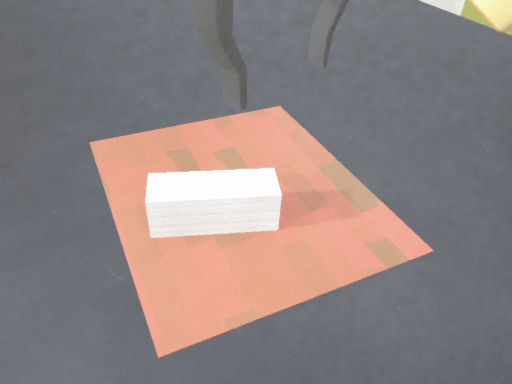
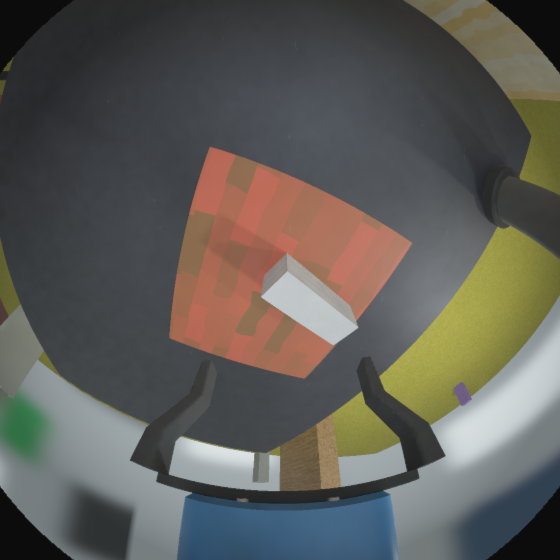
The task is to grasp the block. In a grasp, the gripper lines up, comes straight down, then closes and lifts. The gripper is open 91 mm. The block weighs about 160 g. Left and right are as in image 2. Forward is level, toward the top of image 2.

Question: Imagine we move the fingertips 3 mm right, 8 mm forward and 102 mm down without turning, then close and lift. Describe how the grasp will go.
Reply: It slips out as the fingers close.

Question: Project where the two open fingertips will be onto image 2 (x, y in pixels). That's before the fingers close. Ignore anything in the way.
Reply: (241, 274) and (335, 272)

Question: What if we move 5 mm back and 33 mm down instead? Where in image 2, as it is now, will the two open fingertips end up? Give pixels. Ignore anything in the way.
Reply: (225, 336) and (346, 334)

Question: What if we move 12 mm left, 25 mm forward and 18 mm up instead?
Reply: (176, 364) and (357, 366)
